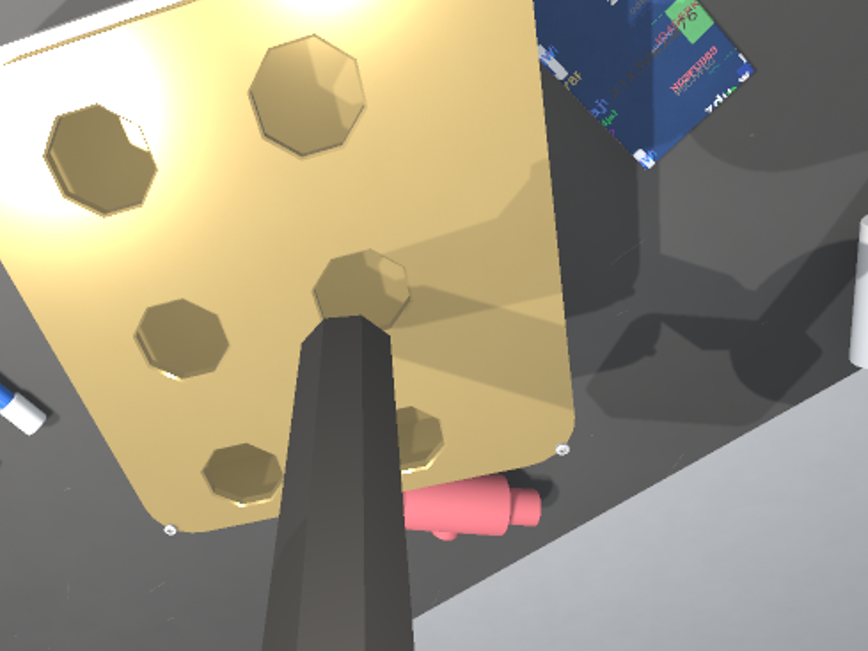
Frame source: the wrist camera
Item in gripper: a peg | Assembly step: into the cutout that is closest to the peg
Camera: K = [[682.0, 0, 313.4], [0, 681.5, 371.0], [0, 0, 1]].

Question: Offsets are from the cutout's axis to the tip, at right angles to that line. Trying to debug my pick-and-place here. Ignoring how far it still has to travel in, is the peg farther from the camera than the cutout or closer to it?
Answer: Farther
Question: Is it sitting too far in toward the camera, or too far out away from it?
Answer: Too far out away from it
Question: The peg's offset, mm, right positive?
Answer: -6.0 mm
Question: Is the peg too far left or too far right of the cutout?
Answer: left
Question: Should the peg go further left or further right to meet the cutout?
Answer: right
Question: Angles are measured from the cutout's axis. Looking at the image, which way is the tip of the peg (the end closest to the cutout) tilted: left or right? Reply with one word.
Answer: right
